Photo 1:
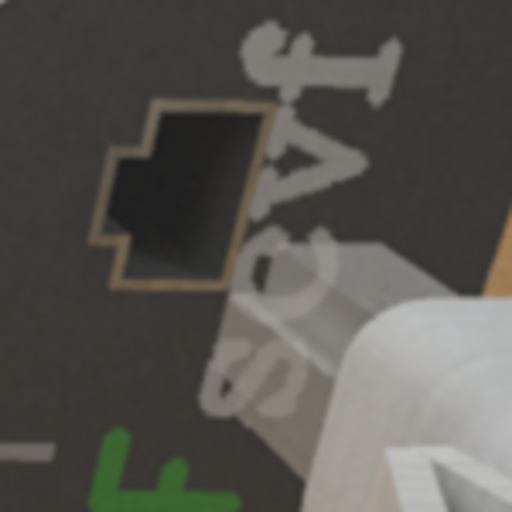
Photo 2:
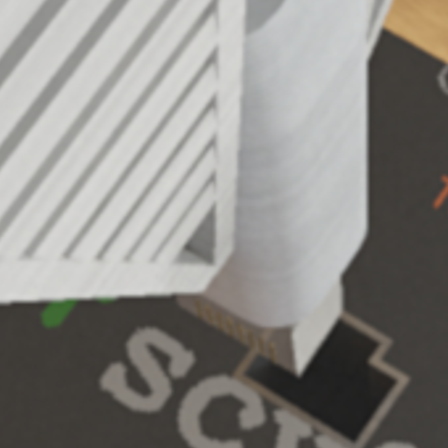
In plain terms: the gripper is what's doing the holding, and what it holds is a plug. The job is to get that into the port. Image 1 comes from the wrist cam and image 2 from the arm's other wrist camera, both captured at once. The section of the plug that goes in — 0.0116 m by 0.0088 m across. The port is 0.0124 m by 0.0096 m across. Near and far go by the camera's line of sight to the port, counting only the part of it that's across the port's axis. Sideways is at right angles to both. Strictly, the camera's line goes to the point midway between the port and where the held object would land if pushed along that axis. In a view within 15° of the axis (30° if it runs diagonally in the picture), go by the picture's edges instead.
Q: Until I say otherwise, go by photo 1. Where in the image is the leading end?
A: (303, 328)
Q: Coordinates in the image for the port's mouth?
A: (191, 197)
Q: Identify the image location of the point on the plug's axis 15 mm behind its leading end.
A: (426, 427)
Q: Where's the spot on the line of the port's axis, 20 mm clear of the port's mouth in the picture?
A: (328, 301)
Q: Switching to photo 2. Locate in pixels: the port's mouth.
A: (320, 377)
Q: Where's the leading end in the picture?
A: (260, 309)
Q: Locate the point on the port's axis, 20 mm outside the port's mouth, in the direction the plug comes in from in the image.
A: (311, 285)
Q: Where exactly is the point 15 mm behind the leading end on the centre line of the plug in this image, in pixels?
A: (244, 224)
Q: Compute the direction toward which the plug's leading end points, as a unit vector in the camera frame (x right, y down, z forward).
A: [0.01, 0.26, 0.97]
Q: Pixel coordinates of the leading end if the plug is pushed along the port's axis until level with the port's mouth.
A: (272, 373)
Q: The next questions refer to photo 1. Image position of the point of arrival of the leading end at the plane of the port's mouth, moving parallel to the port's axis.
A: (207, 250)
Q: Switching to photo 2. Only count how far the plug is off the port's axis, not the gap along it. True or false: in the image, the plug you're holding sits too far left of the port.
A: True
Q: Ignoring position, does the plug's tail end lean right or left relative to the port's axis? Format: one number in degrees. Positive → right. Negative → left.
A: 0.0
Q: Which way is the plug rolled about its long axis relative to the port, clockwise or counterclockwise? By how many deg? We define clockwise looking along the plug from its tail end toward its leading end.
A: Counterclockwise, 1.2°
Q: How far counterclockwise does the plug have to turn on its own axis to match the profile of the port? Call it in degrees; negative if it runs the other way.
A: -1.2
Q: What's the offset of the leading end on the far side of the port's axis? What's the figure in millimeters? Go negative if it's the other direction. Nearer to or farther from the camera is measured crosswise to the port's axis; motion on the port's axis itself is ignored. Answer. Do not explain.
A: 1
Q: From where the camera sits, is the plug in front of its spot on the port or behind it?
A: behind
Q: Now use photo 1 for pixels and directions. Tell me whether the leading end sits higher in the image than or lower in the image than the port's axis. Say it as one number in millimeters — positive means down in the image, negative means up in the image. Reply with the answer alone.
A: 2
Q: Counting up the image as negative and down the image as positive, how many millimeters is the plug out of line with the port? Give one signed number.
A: +2 mm
